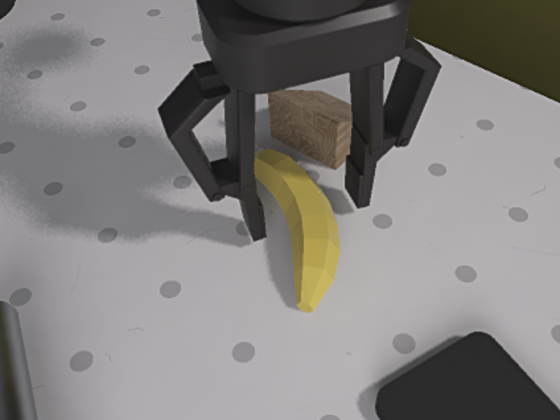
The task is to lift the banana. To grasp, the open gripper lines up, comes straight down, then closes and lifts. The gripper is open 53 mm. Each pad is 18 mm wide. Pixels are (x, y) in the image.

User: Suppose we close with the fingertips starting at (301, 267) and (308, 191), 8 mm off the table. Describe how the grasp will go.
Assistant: A finger hits the banana on the way in.
